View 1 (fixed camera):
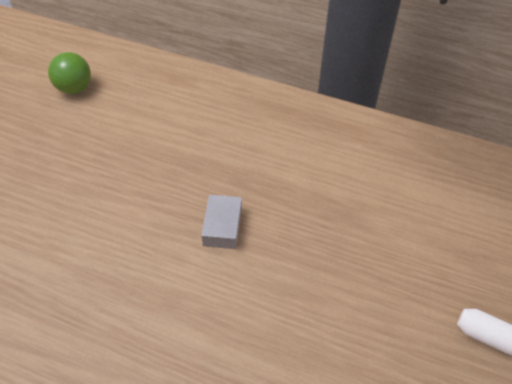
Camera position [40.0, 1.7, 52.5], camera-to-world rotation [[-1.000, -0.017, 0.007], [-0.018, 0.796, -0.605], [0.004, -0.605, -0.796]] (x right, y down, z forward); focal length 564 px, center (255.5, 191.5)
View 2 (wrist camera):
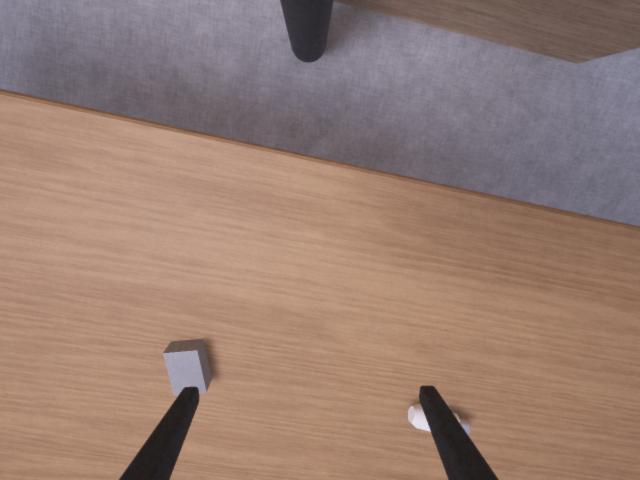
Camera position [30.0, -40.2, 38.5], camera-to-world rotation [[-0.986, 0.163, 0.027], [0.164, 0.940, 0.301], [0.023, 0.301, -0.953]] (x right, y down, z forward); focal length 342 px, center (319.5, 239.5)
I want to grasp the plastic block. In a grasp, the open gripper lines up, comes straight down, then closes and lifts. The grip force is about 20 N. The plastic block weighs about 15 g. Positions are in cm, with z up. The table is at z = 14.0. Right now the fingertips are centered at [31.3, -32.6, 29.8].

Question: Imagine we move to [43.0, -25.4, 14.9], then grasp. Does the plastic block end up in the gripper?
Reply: Yes.

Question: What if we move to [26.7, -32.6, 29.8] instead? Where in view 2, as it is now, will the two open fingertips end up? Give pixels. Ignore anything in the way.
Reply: [348, 370] and [568, 369]
